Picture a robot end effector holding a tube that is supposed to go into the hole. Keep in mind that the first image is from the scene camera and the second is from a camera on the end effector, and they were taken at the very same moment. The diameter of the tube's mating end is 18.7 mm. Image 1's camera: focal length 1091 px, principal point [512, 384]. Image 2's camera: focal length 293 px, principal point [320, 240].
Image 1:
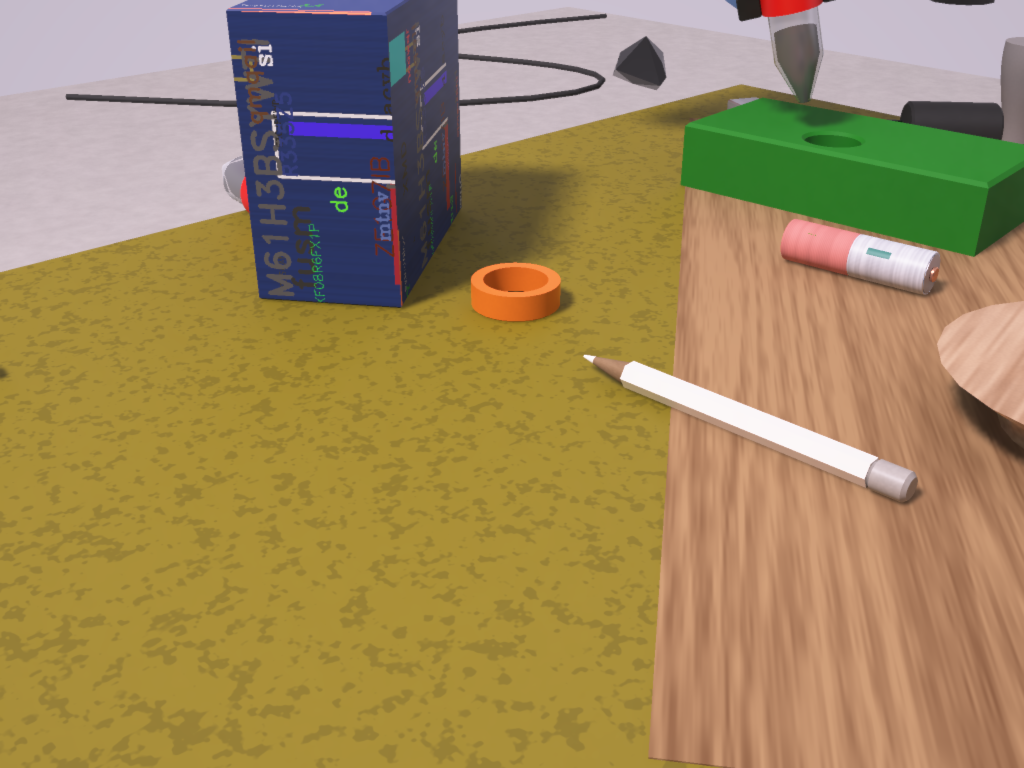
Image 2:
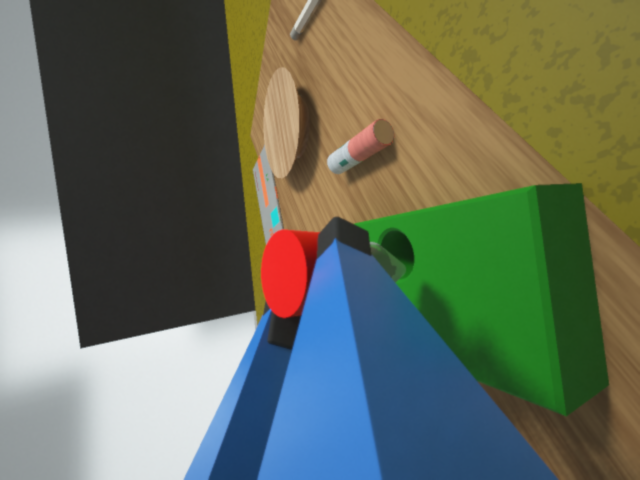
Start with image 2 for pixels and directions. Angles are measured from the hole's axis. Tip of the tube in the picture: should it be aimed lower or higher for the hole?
higher
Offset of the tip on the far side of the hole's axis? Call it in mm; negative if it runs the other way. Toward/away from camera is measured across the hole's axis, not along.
-15.3
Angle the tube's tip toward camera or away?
toward
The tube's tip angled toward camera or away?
away
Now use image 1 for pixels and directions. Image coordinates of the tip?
[804, 101]
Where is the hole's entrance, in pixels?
[833, 139]
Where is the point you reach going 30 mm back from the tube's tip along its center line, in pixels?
[794, 23]
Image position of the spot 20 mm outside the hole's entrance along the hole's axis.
[840, 86]
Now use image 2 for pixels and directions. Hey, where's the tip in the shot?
[400, 269]
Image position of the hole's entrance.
[393, 255]
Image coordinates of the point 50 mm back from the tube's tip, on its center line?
[281, 272]
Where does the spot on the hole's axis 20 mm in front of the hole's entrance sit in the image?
[355, 261]
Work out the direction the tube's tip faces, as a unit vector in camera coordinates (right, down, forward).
[0.78, 0.04, 0.62]
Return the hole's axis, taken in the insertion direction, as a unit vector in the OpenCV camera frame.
[0.89, -0.11, 0.45]
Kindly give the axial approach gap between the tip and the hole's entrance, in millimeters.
11.3 mm
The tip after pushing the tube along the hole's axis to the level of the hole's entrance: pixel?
[423, 264]
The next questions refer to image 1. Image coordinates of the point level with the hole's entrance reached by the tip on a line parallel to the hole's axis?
[801, 129]
